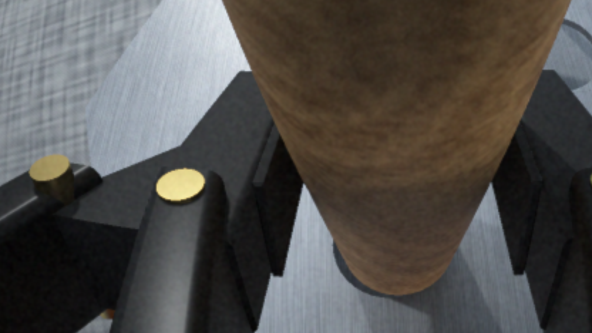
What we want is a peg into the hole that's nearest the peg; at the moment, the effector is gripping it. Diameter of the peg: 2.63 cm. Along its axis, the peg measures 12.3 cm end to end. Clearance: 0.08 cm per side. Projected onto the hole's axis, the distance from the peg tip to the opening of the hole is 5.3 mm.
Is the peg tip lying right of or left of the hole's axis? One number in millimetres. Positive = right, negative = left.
2

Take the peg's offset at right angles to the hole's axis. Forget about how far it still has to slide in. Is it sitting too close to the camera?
Yes

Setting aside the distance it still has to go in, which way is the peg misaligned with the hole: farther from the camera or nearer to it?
Nearer

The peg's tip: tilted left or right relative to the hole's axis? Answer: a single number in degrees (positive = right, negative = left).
-2

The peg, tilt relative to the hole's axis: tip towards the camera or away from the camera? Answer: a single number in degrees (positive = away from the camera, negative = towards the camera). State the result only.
3

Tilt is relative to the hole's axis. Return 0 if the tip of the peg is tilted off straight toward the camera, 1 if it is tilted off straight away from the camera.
1
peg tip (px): (397, 240)
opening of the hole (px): (389, 242)
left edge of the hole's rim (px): (333, 255)
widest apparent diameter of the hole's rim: 114 px
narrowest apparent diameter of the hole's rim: 106 px
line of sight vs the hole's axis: 16°
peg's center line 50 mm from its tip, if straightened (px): (378, 151)
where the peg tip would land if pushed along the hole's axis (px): (399, 246)
